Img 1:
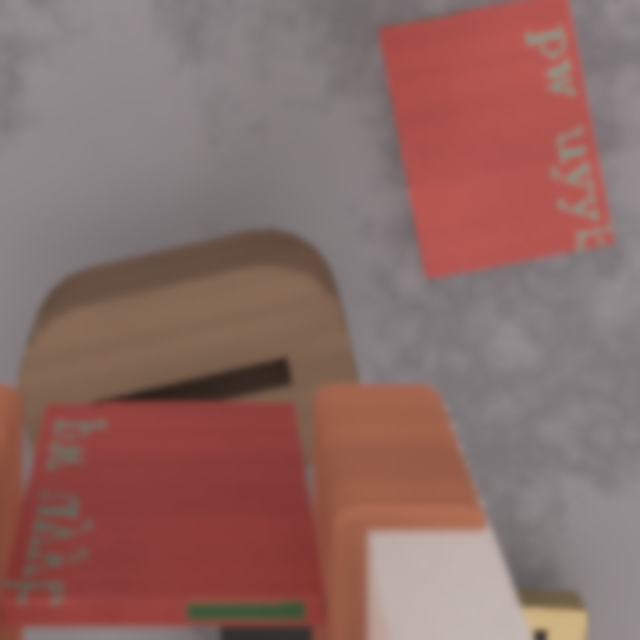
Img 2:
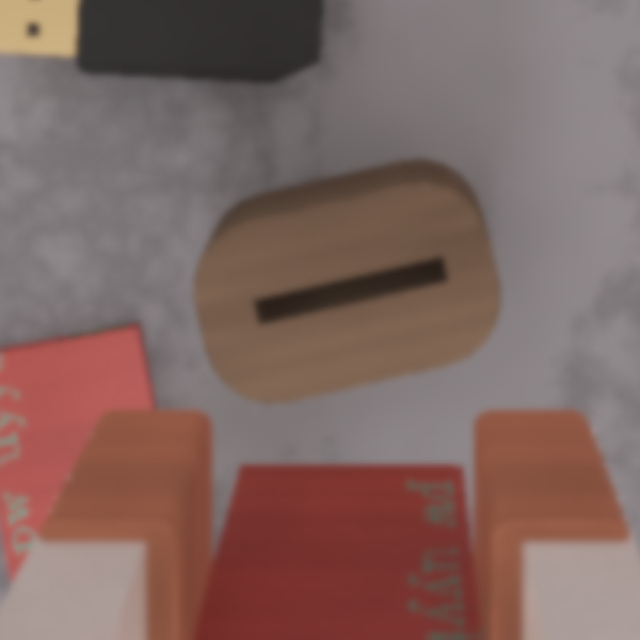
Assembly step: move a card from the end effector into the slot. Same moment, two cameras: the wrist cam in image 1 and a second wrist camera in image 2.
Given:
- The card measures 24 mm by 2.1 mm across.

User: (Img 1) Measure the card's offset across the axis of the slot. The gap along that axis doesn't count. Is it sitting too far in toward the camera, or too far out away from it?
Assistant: Too far in toward the camera

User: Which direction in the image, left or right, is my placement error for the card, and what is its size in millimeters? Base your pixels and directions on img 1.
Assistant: Left, 1.4 mm

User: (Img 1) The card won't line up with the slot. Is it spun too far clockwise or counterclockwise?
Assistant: It's spun 13.0° too far clockwise.

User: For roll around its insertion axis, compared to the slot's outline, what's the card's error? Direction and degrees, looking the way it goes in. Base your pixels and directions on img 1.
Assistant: Clockwise 13.0°
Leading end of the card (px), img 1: (170, 412)
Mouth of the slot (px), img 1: (184, 395)
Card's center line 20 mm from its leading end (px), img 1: (166, 524)
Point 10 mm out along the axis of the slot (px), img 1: (182, 436)
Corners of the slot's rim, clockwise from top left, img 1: (76, 405), (287, 356), (293, 384), (82, 433)
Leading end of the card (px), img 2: (351, 472)
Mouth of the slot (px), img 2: (350, 290)
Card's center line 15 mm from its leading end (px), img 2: (345, 549)
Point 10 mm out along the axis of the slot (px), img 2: (348, 318)
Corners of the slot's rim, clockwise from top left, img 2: (253, 299), (442, 256), (448, 281), (258, 325)
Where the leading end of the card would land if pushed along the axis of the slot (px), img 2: (357, 371)
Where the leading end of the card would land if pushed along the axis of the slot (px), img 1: (177, 306)
